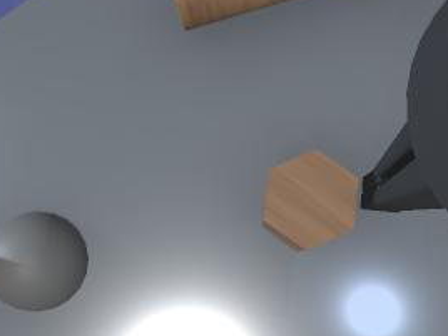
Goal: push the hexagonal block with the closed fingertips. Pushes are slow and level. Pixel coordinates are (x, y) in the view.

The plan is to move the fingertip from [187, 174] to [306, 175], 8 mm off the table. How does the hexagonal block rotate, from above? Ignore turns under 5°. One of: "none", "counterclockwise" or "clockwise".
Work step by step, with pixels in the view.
In the view, it goes mostly right.
The center of mass is at [305, 204]. Projected to the push's height, it's at [302, 207].
The push's line passes above the center of mass.
Pushing right, above the center of mass, turns it clockwise.
Answer: clockwise
